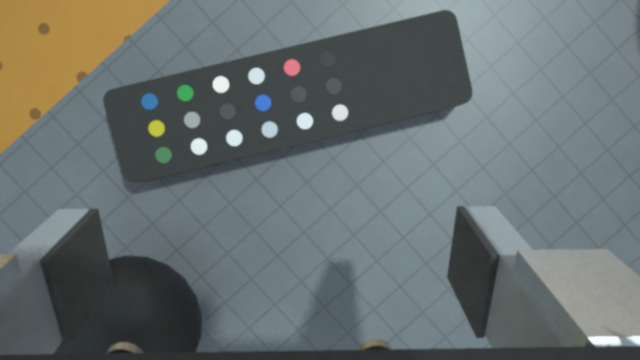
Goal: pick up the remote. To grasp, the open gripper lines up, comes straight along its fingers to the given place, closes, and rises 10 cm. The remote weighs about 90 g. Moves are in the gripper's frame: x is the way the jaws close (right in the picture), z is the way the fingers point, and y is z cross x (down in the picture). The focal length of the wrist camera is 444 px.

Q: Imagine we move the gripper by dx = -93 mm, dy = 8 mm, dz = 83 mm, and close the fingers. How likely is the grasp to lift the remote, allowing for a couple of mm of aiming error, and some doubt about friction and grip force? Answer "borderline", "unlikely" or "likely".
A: unlikely
